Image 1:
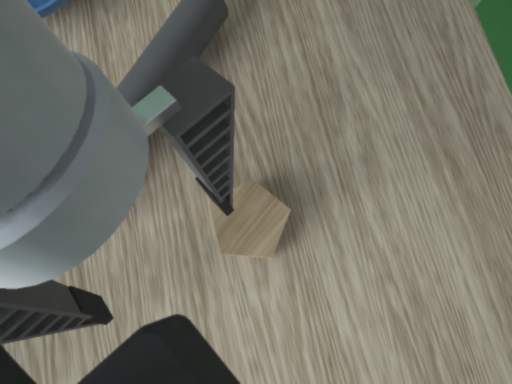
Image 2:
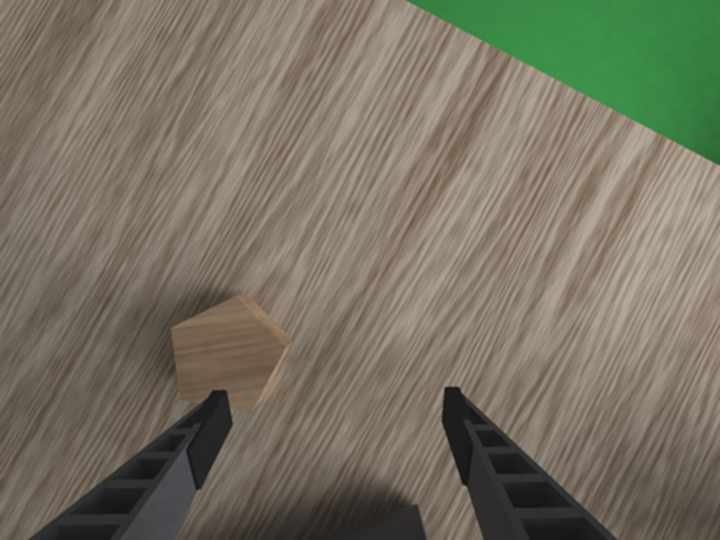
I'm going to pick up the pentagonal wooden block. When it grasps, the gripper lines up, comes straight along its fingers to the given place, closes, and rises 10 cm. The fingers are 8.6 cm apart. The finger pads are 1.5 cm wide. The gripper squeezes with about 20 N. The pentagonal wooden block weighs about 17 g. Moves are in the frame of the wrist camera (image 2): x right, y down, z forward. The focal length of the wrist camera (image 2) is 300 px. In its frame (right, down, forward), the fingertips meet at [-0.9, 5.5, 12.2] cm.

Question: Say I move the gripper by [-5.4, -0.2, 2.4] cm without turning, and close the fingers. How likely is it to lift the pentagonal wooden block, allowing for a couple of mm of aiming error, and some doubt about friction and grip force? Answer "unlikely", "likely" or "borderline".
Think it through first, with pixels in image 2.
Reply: Open fingertips: [140, 380] and [317, 378]
Their height above the table: 0.8 cm
Way in: clear.
The fingers overlap it by 1.0 cm from their tips.
Width at the pads: 4.5 cm
Once gripped, the pads press on it about 20° from head-on.
Weight: about 17 g
Center of mass: [231, 352]
The pads can hold that.
Answer: likely

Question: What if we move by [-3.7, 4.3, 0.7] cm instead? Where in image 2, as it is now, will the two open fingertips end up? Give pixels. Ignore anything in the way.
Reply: [152, 500] and [352, 497]

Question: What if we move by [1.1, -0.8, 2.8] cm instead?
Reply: [277, 364] and [450, 362]
